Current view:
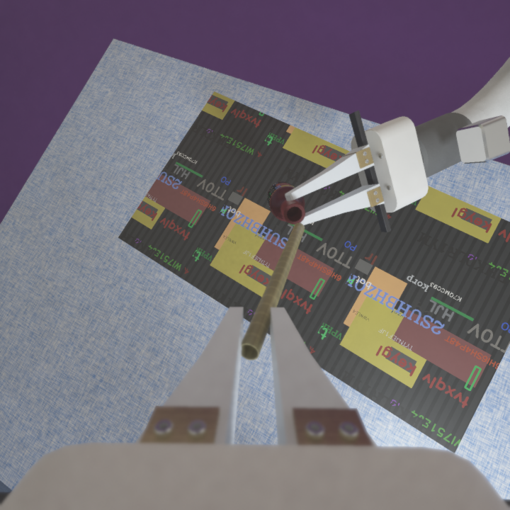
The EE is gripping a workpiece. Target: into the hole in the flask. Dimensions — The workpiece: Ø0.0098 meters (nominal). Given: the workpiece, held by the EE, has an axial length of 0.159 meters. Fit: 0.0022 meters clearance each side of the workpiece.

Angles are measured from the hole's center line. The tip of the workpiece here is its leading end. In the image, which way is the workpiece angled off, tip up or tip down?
Tip up
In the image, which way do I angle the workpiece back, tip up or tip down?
Tip down
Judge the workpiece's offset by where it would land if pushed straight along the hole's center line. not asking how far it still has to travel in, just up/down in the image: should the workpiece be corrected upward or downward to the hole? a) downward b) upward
b
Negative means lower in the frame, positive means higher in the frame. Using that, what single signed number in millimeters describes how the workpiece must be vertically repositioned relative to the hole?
+10 mm
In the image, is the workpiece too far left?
No
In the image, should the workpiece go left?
Yes
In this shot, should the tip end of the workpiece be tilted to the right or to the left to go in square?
It should be tilted to the left.
